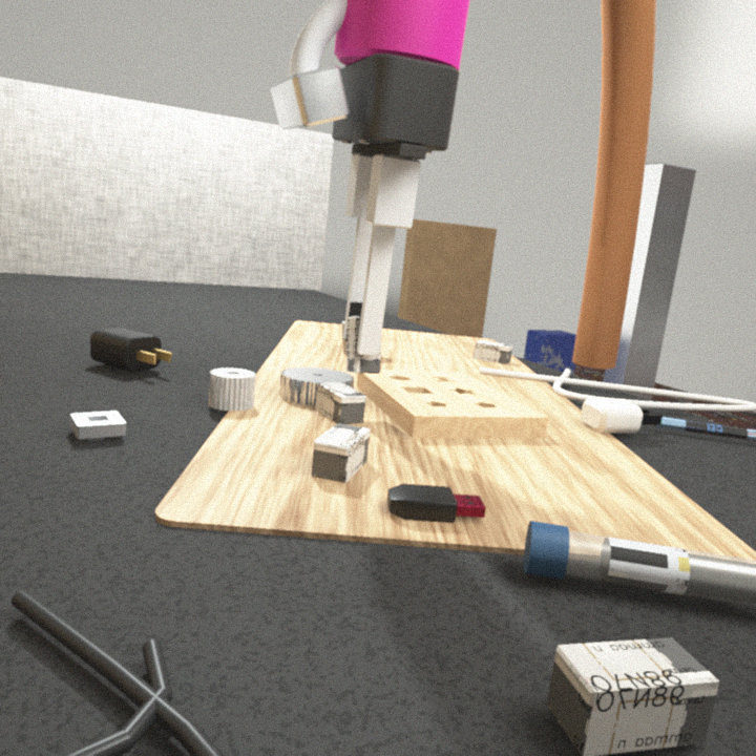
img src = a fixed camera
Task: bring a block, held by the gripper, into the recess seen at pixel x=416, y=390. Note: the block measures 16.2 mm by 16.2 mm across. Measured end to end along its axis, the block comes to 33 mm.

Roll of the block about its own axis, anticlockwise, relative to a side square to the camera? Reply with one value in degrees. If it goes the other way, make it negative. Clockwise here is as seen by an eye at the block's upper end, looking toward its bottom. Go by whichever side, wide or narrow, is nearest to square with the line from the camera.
17.9
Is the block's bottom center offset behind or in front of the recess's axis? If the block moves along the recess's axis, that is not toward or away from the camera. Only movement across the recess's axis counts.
In front
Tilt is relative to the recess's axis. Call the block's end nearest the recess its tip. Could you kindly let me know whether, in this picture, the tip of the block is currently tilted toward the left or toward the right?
The tip is tilted toward the right.
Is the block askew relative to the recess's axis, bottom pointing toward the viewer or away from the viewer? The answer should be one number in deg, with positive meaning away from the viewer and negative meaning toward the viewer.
-9.5
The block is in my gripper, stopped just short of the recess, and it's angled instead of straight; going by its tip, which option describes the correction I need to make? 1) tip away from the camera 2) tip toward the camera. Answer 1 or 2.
1
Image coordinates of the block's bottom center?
(362, 372)
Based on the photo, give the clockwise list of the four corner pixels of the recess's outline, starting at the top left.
(399, 386), (424, 387), (434, 393), (408, 393)
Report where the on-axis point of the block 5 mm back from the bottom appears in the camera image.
(363, 364)
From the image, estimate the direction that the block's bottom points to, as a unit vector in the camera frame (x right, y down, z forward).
[-0.03, 1.00, 0.05]
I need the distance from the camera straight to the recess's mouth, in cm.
41.4 cm
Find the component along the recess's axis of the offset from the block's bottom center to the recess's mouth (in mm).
13
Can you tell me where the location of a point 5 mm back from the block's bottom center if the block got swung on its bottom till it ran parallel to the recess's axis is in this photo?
(363, 364)
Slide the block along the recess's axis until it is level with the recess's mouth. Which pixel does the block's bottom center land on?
(360, 393)
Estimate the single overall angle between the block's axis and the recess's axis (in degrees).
10.4
